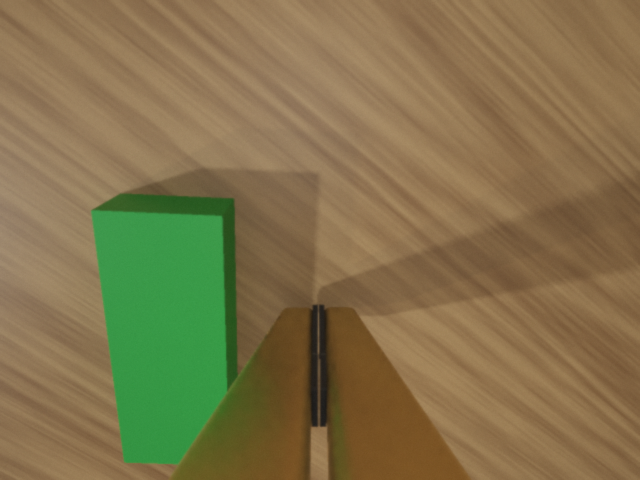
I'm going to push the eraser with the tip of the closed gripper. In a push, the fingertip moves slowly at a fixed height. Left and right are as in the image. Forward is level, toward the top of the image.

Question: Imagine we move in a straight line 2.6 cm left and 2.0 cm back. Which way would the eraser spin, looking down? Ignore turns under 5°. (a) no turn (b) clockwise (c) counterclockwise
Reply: b

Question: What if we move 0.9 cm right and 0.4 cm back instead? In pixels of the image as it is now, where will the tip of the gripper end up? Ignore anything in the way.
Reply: (356, 336)
